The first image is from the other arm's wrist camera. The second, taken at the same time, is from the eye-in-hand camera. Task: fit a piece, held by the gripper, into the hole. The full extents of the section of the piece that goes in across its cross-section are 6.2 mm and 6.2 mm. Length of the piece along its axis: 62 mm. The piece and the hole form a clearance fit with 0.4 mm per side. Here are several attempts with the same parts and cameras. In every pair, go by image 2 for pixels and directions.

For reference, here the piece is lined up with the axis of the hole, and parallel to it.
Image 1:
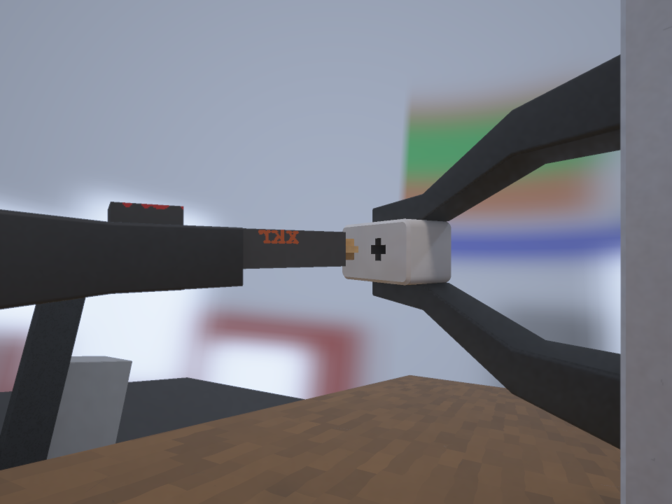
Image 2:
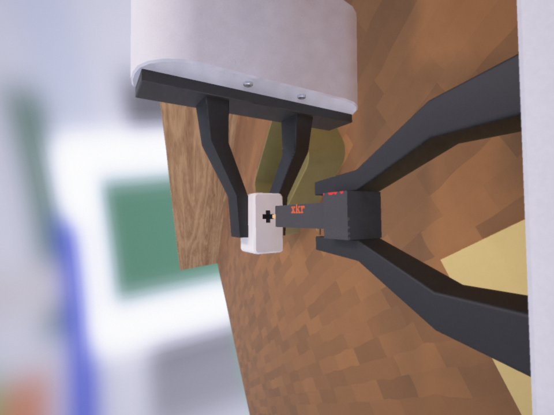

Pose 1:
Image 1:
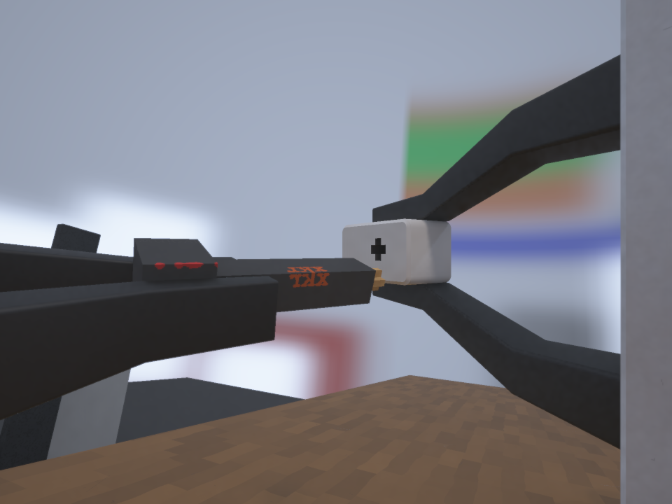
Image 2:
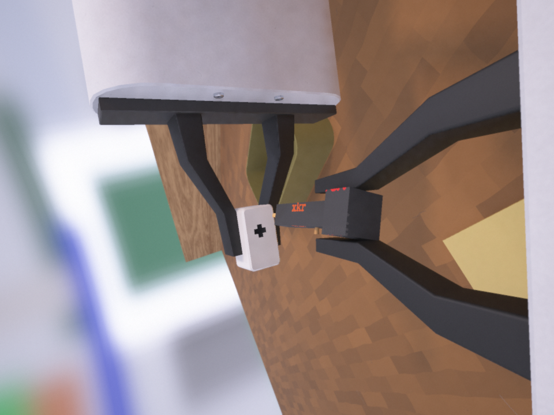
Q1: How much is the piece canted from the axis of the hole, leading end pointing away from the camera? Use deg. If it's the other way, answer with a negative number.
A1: 0.0
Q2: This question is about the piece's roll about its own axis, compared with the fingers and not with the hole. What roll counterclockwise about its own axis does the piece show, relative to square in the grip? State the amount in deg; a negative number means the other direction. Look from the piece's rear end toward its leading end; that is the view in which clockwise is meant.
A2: -8.8
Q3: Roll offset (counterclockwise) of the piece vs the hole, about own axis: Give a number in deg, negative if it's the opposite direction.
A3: -17.4
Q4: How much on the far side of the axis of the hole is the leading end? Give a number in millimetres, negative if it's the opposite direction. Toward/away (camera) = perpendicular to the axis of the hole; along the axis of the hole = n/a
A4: 7.2
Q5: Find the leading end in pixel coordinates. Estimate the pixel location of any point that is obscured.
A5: (277, 216)
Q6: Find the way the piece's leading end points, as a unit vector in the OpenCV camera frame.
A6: [-0.52, 0.03, 0.86]

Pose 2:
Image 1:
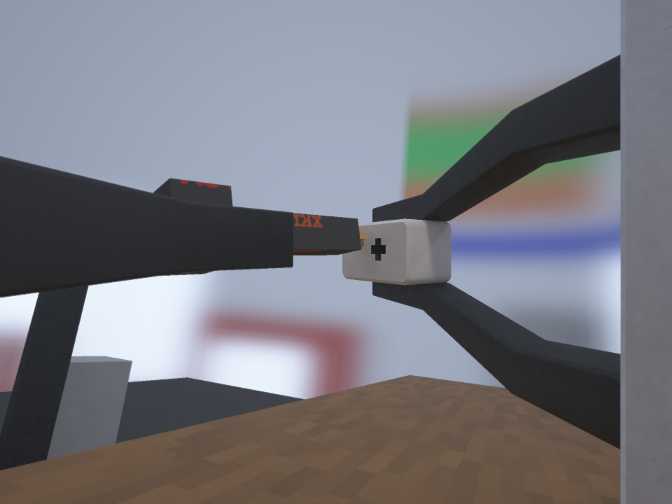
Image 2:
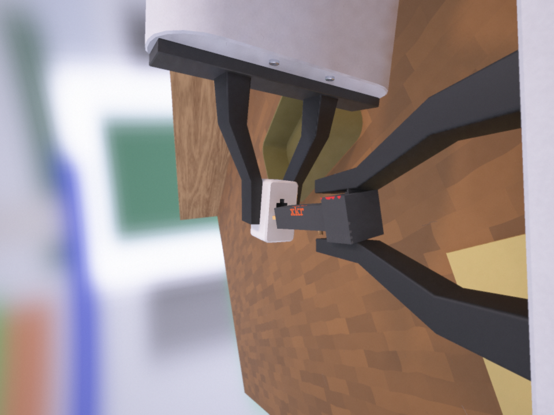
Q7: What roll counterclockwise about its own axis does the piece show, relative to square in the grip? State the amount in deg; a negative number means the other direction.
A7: 9.3
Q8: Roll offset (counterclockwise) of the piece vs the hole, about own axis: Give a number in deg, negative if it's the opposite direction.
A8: 9.3
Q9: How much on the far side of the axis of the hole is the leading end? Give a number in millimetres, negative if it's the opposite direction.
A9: -2.2
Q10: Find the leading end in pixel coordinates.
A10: (277, 216)
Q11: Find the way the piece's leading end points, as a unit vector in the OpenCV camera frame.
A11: [-0.52, 0.03, 0.86]

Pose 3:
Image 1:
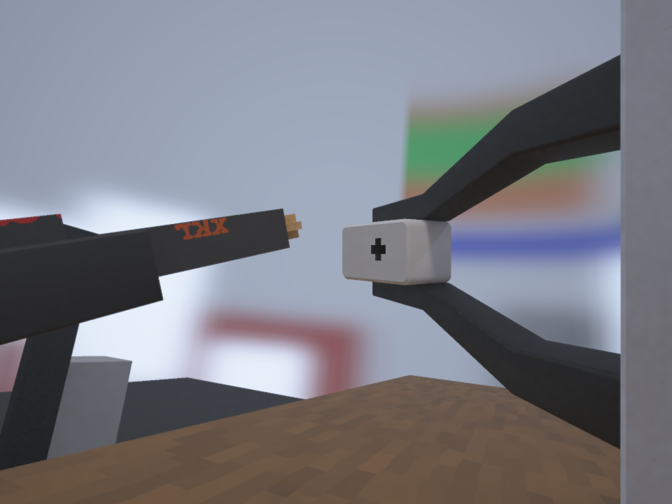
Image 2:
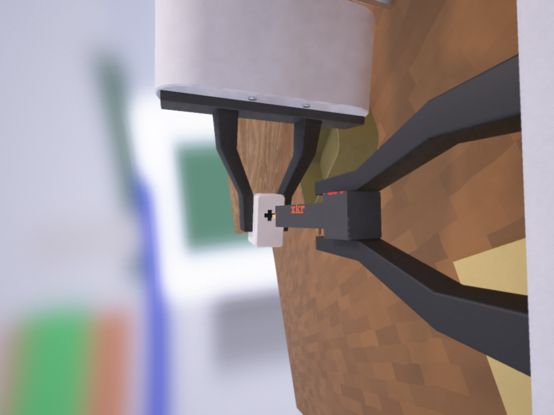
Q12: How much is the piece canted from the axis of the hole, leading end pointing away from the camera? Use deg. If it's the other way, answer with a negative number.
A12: -8.5
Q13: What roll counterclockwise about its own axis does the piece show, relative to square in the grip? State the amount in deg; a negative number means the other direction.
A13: 0.0
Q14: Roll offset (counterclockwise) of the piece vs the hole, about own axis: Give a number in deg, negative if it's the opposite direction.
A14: 0.0
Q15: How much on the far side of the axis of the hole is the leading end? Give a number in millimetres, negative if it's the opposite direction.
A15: -6.7
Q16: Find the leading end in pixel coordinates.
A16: (277, 216)
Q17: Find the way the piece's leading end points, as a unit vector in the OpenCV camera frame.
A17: [-0.52, 0.03, 0.86]

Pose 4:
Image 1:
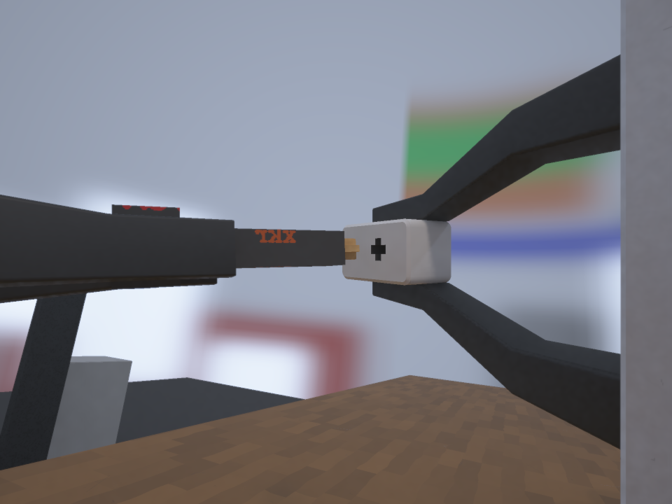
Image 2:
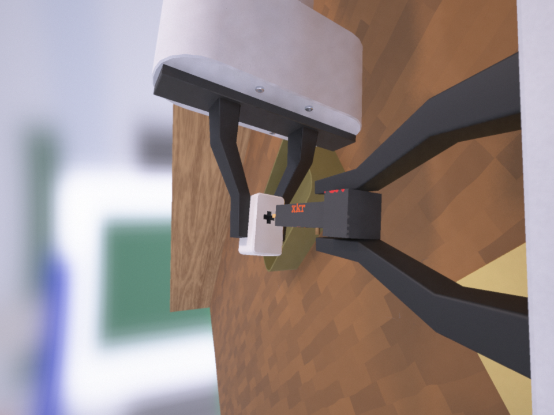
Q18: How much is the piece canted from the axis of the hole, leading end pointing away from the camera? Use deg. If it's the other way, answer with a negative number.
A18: 1.6
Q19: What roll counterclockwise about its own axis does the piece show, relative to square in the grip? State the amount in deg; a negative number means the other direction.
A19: -4.7
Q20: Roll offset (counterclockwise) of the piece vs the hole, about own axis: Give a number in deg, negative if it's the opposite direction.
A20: 3.7
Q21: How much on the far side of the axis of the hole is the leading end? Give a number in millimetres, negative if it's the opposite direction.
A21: -0.2
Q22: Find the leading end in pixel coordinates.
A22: (277, 216)
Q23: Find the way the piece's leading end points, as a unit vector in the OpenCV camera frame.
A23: [-0.52, 0.03, 0.86]
